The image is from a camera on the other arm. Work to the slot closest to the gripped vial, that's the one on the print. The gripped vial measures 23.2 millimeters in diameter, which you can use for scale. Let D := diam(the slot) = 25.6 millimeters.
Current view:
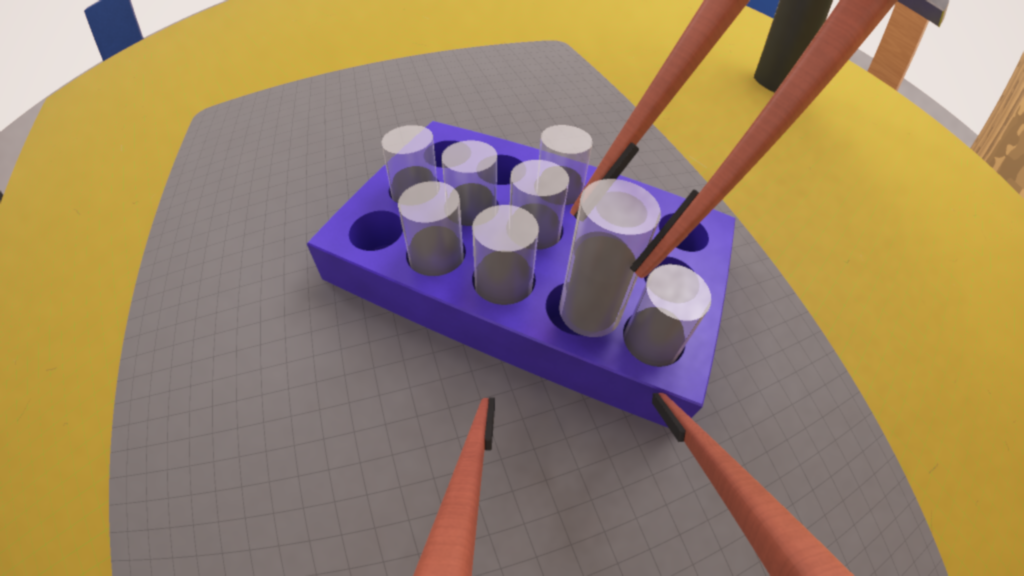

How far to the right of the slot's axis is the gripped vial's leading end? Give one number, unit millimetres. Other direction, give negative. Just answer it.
4.8

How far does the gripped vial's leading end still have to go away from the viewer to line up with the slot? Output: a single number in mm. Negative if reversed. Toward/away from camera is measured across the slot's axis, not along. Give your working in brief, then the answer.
Tip at [590, 311], slot at [578, 307]
Gap along the axis ≈ 5.9 mm
Pushed straight in, it lands at [587, 320]
Its miss has a component of 10.0 px toward the viewer
Scale that way ≈ 2.13 px/mm
Offset = 10.0 / 2.13 = 4.7 mm
Answer: 4.7

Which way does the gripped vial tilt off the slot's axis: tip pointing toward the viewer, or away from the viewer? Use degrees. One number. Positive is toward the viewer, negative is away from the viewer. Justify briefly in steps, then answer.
If it were straight, the gripped vial would be seen about 36° from end-on
It's seen about 36° from end-on
Its back end leans 36 - 36 = 0°
Answer: 0

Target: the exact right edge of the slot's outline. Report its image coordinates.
[610, 316]

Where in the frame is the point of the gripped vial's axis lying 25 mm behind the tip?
[603, 268]

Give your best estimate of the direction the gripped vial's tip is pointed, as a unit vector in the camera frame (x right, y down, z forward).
[-0.03, 0.60, 0.80]

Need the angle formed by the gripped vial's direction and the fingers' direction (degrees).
42°

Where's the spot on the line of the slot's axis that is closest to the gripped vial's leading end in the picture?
[580, 298]

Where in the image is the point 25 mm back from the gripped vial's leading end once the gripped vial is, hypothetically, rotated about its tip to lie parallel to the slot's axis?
[603, 268]
